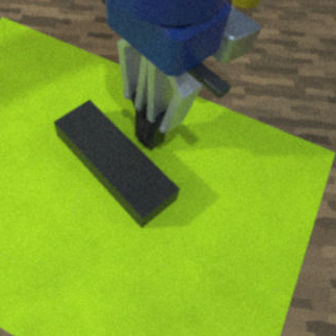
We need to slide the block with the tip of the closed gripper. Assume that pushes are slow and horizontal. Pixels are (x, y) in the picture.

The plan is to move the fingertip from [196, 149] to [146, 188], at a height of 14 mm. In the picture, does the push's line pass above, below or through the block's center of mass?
Below it

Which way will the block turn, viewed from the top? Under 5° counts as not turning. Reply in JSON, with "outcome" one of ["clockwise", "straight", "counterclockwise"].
{"outcome": "clockwise"}
